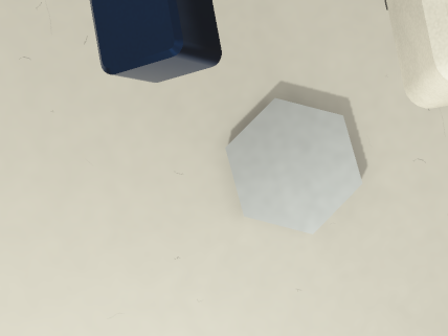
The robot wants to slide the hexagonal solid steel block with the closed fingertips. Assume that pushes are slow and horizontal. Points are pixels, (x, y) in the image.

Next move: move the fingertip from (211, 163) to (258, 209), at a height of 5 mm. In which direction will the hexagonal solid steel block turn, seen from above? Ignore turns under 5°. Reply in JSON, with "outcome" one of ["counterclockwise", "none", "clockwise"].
{"outcome": "counterclockwise"}
